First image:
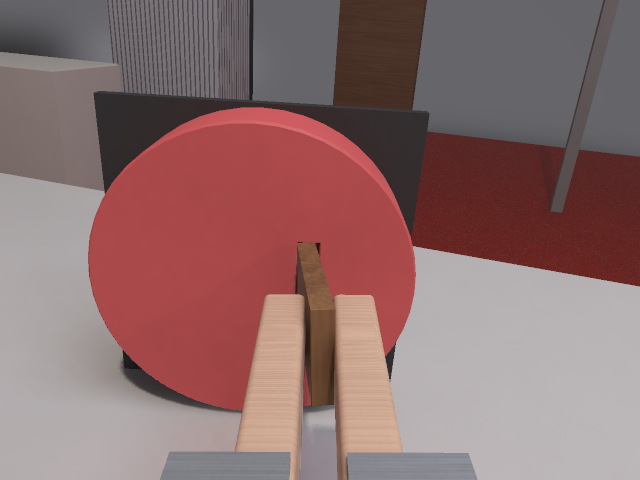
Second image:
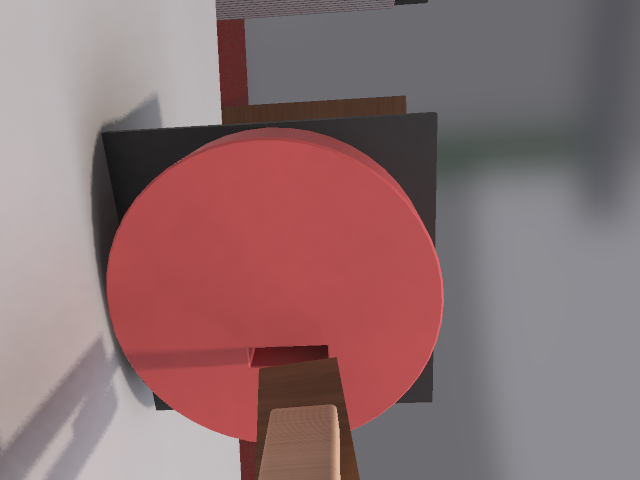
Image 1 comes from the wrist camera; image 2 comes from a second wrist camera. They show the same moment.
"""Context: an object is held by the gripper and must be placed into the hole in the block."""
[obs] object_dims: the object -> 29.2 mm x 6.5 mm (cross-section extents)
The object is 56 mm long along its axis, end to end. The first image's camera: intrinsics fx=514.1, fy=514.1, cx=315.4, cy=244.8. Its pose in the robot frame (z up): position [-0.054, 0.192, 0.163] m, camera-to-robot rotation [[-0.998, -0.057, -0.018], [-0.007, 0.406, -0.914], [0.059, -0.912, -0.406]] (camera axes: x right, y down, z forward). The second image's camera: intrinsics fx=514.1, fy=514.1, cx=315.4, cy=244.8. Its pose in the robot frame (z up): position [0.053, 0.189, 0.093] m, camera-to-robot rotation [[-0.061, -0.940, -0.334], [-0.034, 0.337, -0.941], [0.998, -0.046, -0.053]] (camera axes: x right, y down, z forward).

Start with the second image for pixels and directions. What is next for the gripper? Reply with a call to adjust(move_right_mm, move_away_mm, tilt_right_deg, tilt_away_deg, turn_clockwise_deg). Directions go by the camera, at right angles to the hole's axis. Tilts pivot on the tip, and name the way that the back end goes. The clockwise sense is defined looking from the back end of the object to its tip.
adjust(-4.6, 1.0, -7, -4, 3)
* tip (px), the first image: [306, 280]
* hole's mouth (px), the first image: [306, 279]
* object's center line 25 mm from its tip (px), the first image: [312, 308]
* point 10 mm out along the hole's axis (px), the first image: [305, 292]
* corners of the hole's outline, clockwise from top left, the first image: [297, 242], [319, 243], [315, 314], [293, 313]
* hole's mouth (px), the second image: [288, 356]
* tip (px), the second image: [299, 369]
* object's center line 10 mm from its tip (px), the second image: [300, 387]
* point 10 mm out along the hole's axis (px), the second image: [286, 371]
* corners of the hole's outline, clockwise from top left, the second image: [247, 348], [327, 345], [328, 364], [250, 367]
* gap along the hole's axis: 9.3 mm
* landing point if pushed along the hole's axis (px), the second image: [300, 355]
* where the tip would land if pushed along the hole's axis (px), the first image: [306, 268]
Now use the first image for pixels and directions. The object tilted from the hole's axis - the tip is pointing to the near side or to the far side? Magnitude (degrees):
6° to the far side
